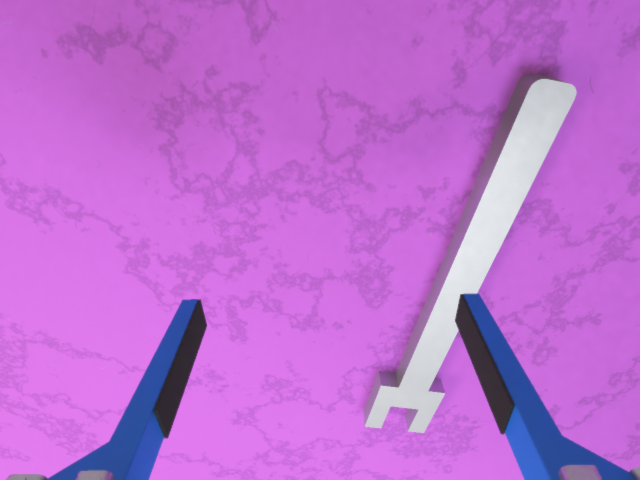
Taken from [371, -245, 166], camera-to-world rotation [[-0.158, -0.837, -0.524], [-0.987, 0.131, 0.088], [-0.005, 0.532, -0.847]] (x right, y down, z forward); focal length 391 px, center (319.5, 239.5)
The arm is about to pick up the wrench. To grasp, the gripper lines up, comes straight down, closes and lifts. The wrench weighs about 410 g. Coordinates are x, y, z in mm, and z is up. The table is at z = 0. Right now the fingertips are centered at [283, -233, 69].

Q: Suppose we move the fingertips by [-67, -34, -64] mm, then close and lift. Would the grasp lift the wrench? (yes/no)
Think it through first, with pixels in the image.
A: Open fingertips: [330, 314] and [483, 311]
Their height above the table: 5 mm
Way in: clear.
The fingers overlap it by 6 mm from their tips.
Width at the pads: 19 mm
Once gripped, the pads press on it about 5° from head-on.
Weight: about 410 g
Center of mass: [443, 313], 0 mm horizontally from the middle of where it's gripped
The pads can hold that.
Answer: yes
